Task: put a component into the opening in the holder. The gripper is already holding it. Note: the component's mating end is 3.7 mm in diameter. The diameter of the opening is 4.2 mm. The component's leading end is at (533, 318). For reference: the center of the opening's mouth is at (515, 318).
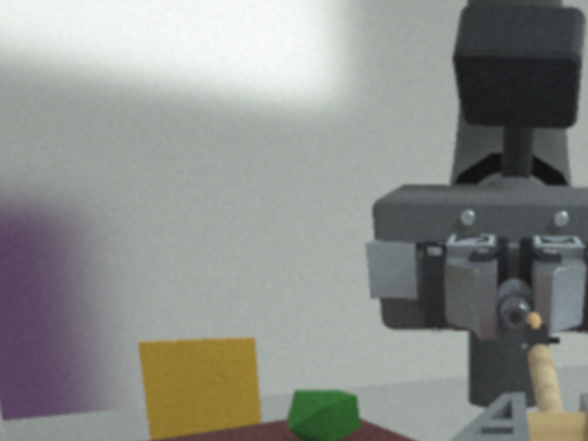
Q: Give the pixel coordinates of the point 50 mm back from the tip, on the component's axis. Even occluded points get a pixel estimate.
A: (551, 413)
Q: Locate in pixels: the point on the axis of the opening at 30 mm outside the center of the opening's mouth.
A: (517, 355)
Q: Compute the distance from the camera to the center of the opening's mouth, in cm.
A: 16.8 cm
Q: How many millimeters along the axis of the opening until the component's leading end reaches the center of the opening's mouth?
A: 10.9 mm
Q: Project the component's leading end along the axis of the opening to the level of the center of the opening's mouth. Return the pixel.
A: (531, 307)
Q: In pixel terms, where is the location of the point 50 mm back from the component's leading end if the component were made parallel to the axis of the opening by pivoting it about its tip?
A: (544, 397)
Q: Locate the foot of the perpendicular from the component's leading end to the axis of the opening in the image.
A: (516, 330)
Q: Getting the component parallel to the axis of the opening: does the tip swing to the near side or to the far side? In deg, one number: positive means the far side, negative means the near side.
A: 4
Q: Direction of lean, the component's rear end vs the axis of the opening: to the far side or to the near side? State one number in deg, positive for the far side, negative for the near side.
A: 4
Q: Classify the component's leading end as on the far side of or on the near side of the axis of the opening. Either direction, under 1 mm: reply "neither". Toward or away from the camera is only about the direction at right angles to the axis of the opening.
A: near side
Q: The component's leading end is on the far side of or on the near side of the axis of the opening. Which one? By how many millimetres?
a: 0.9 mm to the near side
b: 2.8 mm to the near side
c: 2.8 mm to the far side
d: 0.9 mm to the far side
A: b
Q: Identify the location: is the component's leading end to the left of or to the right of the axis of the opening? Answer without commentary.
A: right
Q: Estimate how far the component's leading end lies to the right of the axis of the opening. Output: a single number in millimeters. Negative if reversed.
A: 5.0
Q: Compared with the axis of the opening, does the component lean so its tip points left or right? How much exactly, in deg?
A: left, 1°
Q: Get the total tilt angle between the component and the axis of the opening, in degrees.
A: 5°
